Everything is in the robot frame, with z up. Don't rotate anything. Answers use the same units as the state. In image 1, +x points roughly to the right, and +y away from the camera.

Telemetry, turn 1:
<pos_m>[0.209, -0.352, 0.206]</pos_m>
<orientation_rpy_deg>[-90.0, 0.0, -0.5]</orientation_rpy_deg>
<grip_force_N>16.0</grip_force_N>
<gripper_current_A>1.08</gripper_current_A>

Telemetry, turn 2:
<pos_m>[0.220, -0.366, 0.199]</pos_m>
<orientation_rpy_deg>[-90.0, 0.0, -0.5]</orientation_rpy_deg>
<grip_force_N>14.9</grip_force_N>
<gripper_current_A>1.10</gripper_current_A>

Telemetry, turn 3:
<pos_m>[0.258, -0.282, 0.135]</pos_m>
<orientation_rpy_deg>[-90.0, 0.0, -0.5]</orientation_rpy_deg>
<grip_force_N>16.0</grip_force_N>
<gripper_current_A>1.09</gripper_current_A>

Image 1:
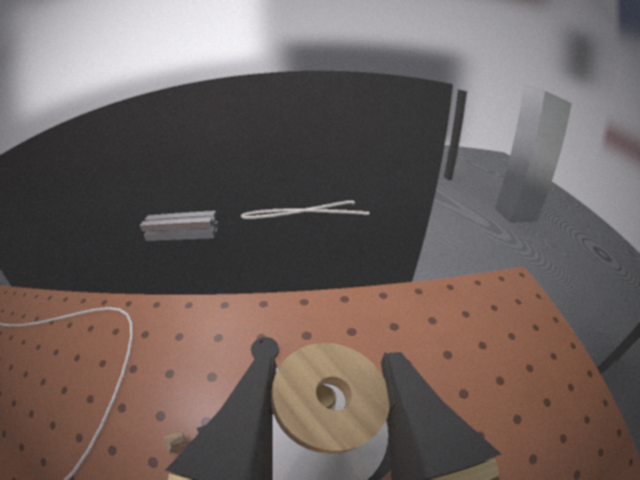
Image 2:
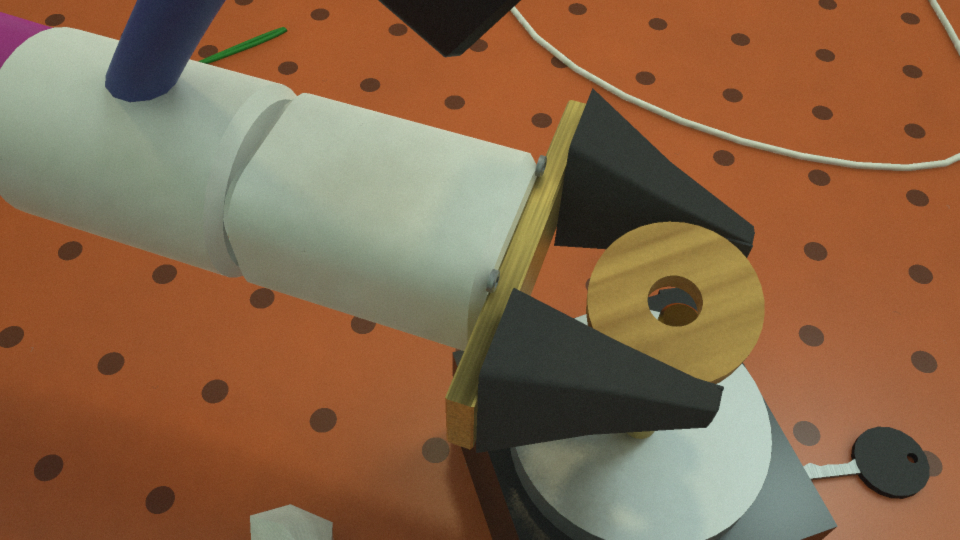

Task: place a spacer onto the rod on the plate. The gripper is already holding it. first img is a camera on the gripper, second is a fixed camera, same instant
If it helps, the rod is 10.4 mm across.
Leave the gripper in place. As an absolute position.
[0.258, -0.282, 0.135]

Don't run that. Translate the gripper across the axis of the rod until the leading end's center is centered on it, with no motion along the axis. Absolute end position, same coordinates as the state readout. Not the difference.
[0.256, -0.279, 0.135]
